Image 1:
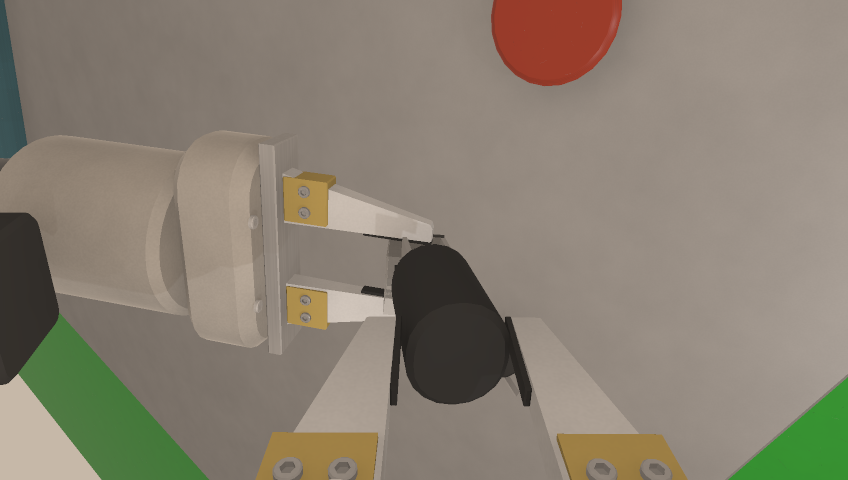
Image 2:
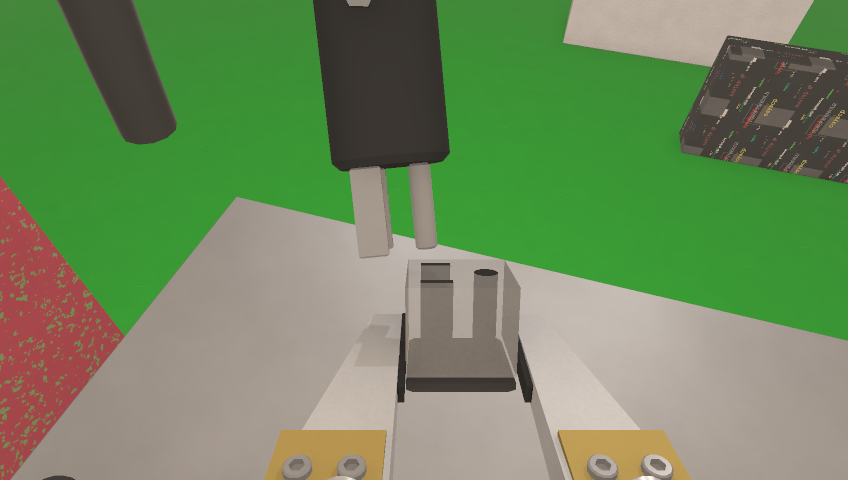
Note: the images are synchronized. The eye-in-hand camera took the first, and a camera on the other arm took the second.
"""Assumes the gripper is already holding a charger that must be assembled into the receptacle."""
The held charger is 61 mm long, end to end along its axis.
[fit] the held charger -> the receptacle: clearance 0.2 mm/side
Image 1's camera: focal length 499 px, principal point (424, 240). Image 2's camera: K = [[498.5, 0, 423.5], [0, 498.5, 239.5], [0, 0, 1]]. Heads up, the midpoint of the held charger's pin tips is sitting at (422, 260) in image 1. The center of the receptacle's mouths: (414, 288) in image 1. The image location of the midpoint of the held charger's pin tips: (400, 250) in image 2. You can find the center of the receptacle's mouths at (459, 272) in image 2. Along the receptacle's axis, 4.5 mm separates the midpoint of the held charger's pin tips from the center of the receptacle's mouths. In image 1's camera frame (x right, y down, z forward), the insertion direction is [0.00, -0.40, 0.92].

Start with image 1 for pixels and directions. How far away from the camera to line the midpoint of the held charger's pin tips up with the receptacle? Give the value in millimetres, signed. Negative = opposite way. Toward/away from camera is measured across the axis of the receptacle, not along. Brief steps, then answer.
Image 1: tip at (422, 260), receptacle at (414, 288)
Image 2: tip at (400, 250), receptacle at (459, 272)
Let g be the gap along the axis, d the offset away from image 1's camera, and s the offset to the right in image 1
s ≈ 2.5 mm
In image 1 it looks -9.1 mm out along the axis: 0.49 g + 0.87 d - 0.01 s = -9.1
In image 2 it looks 4.5 mm out along the axis: 0.96 g + 0.04 d + 0.29 s = 4.5
Solving: g = 4.5 mm, d = -12.9 mm
Answer: 12.9

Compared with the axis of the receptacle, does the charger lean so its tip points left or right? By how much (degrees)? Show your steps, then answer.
Tip at (422, 260)
50 mm back along its center line: (450, 335)
If it were straight, that would be at (421, 351)
The difference has a component of 28.2 px right
At about 4.17 px/mm, that's 28.2 / 4.17 = 6.8 mm
Its tail end leans asin(6.8 / 50) = 8° that way, so its tip points left
Answer: Left, 8°

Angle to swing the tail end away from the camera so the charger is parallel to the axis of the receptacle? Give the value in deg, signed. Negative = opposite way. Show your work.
Tip at (422, 260)
50 mm back along its center line: (450, 335)
If it were straight, that would be at (421, 351)
The difference has a component of 15.4 px towards the camera
At about 3.48 px/mm, that's 15.4 / 3.48 = 4.4 mm
Its tail end leans asin(4.4 / 50) = 5° that way, so its tip points away from the camera
Answer: 5

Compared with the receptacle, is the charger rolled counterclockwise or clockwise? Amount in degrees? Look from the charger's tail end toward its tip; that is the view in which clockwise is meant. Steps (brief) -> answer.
Across its tip, its midline runs from (400, 260) to (443, 261)
Matched to the receptacle, that would run from (400, 260) to (443, 261)
So it's rolled about 0°
Answer: 0°

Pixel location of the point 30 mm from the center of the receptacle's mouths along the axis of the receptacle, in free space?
(412, 337)

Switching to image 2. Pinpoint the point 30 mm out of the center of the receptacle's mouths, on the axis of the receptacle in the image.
(461, 133)

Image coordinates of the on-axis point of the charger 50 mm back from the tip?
(376, 17)

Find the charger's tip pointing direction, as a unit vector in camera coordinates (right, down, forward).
[0.10, 0.99, 0.10]

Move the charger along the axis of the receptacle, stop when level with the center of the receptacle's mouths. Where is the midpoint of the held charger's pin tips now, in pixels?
(400, 270)

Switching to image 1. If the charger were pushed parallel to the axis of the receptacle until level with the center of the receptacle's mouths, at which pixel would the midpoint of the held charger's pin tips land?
(422, 255)

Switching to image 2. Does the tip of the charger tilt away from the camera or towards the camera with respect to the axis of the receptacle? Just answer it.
Towards

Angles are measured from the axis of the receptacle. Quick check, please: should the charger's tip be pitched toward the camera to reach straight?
No

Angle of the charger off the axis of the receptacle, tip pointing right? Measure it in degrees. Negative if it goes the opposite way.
6

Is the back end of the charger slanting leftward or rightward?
It slants leftward.
